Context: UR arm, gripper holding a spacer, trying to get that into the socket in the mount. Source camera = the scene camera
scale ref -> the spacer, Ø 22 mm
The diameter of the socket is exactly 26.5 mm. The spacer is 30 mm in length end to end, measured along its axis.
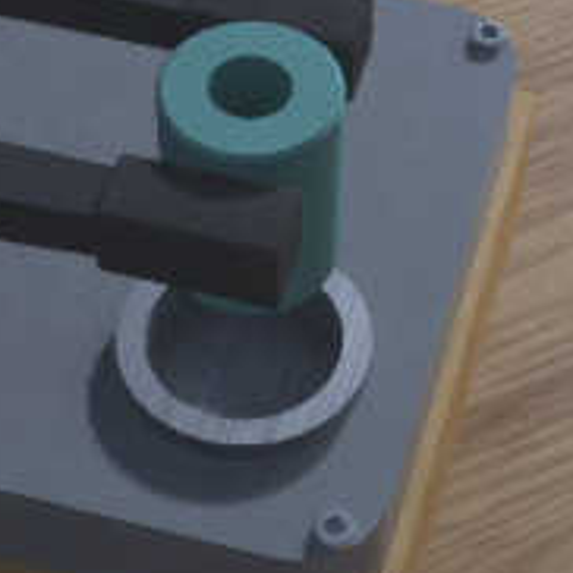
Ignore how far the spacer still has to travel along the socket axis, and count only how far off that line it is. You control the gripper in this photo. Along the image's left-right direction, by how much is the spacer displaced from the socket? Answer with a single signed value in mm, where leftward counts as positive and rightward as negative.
-1 mm

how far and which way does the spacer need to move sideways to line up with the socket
1 mm left

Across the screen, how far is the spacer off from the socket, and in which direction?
1 mm to the right
